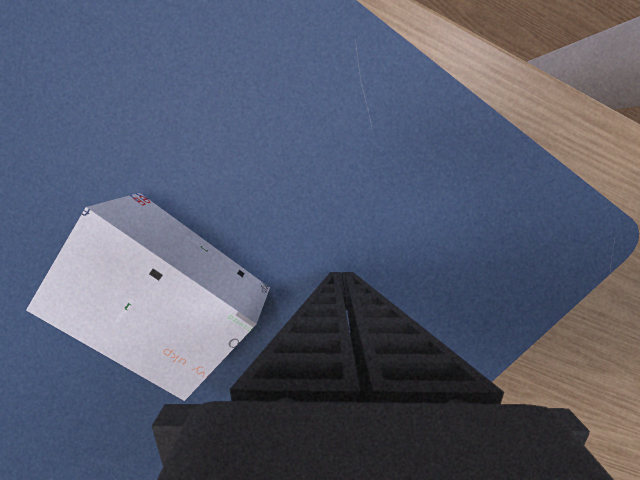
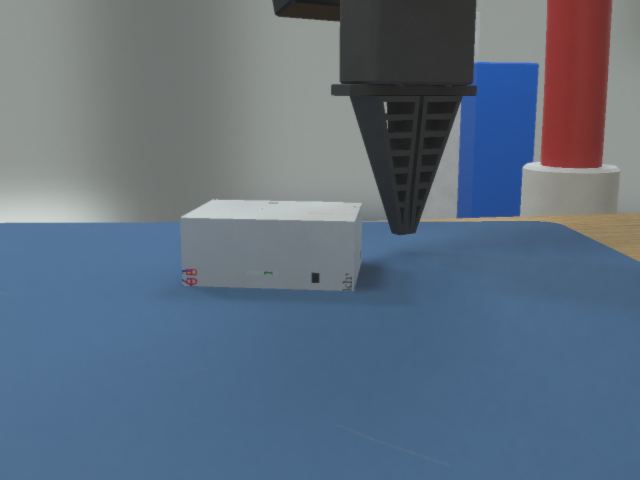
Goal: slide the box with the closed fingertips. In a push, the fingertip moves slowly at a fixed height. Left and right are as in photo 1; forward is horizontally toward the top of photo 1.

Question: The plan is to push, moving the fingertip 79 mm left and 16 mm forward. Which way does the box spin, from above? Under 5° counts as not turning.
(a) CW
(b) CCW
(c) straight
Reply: b

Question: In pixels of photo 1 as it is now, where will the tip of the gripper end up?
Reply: [177, 248]

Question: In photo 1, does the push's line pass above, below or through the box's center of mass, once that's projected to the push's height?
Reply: Above it
